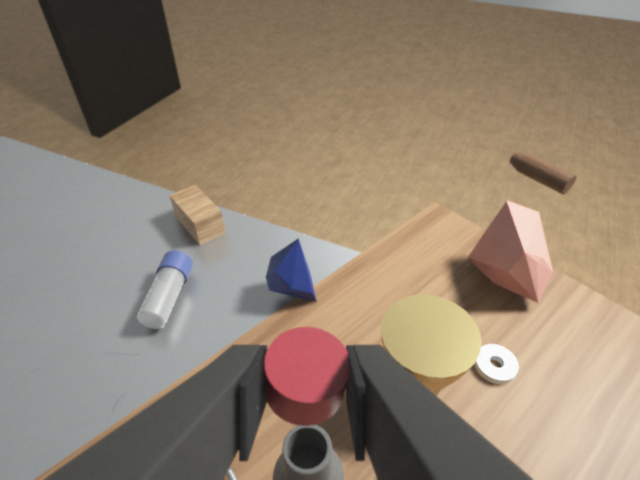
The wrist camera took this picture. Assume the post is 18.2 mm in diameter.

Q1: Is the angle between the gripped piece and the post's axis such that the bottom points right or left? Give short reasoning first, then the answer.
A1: Bottom at [304, 387]
10 mm back along its center line: [306, 369]
If it were straight, that would be at [303, 369]
The difference has a component of 3.6 px right
At about 3.55 px/mm, that's 3.6 / 3.55 = 1.0 mm
Its back end leans asin(1.0 / 10) = 6° that way, so its bottom points left
So: Left
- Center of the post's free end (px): [307, 447]
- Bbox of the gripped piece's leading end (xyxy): [264, 352, 343, 426]
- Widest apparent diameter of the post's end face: 51 px
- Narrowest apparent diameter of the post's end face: 49 px
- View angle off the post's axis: 22°
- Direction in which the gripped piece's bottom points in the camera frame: [-0.10, 0.73, 0.67]
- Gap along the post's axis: 44.0 mm
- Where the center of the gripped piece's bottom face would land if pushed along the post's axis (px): [307, 447]
